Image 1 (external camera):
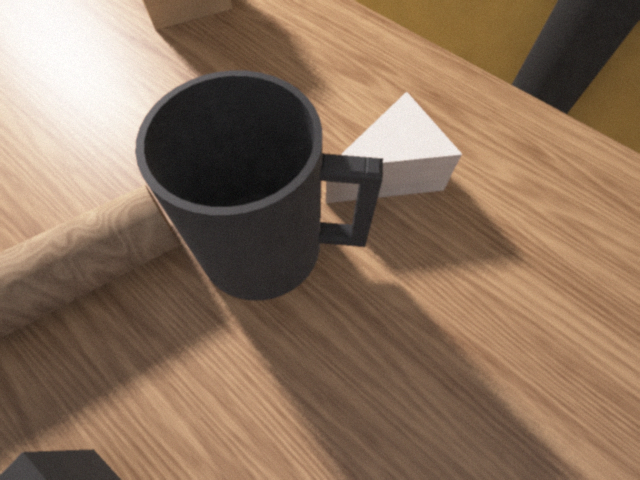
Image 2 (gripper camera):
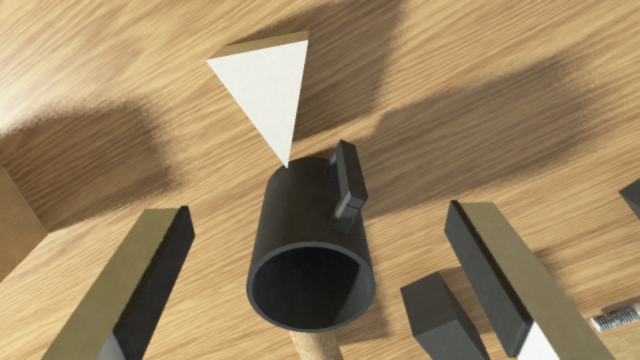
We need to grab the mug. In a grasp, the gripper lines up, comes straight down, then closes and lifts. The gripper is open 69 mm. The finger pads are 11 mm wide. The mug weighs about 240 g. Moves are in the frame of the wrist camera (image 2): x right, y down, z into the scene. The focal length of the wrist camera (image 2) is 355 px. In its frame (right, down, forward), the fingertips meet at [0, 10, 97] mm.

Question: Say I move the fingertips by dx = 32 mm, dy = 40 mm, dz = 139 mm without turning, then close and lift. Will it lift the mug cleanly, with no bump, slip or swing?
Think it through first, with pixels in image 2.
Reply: Open fingertips: [315, 257] and [419, 255]
Their height above the table: 78 mm
Way in: clear.
The fingers overlap it by 25 mm from their tips.
Width at the pads: 4 mm
Once gripped, the pads press on it about 5° from head-on.
Weight: about 240 g
Center of mass: [314, 224], 35 mm horizontally from the middle of where it's gripped
The pads can hold that.
Answer: Yes.
